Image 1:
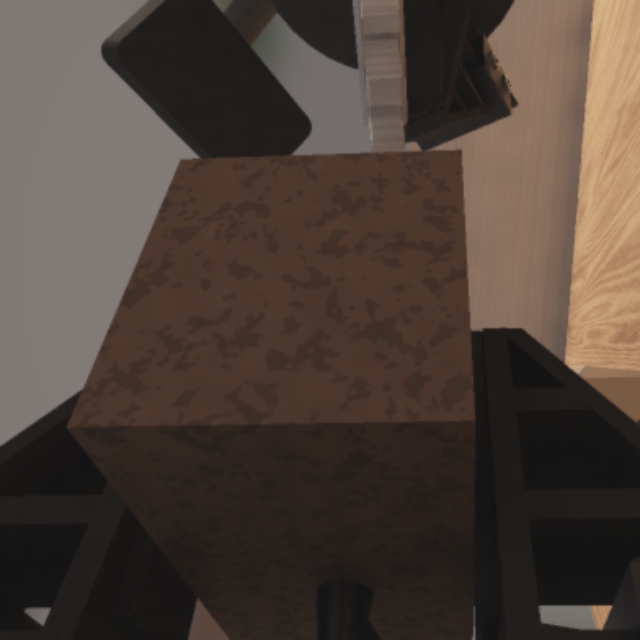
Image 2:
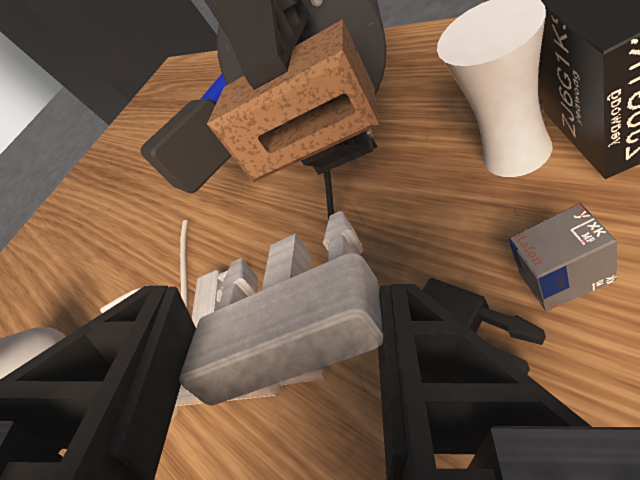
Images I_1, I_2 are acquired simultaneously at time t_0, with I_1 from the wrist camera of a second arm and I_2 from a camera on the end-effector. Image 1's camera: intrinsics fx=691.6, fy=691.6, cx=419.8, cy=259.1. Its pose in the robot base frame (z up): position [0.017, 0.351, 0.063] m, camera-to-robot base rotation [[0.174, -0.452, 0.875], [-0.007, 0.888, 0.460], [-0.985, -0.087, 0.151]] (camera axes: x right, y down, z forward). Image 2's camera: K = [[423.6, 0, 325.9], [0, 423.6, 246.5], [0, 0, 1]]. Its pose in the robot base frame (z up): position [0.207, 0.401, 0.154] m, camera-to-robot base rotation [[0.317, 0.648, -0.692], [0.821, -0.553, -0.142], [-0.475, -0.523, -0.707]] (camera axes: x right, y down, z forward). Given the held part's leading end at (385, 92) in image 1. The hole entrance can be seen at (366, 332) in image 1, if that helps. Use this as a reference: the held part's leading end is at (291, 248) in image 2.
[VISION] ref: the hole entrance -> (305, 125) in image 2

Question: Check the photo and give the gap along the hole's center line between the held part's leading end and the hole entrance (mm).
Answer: 57.1 mm
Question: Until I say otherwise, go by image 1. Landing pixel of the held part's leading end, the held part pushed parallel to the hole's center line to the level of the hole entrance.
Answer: (363, 336)
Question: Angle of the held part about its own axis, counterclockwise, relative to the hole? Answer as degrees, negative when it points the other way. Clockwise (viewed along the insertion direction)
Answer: 1.7
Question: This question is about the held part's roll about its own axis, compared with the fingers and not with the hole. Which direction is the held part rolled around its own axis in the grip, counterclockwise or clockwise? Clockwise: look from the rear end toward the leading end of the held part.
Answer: Counterclockwise
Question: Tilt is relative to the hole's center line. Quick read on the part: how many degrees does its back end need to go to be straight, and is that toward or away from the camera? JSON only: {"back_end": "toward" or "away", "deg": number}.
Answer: {"back_end": "toward", "deg": 4.7}
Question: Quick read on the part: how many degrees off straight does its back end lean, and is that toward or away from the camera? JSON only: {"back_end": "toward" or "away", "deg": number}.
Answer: {"back_end": "away", "deg": 4.7}
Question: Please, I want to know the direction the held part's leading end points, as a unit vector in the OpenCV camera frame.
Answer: [0.09, 0.65, -0.75]
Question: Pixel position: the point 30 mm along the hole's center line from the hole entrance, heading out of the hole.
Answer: (379, 181)
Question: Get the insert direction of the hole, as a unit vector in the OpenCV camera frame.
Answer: [-0.01, 0.71, -0.71]
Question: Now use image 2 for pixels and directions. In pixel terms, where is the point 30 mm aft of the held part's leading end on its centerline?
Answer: (276, 360)
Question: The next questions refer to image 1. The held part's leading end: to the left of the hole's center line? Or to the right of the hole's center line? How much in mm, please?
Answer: Left, 0.4 mm
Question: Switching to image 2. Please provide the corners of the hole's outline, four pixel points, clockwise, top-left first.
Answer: (256, 137), (346, 91), (356, 112), (268, 154)
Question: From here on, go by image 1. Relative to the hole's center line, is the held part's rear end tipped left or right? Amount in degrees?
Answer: Left, 5.3°
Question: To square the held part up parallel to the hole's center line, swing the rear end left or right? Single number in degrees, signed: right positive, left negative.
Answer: 5.3
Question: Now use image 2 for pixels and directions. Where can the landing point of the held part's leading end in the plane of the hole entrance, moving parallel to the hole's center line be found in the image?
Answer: (306, 122)
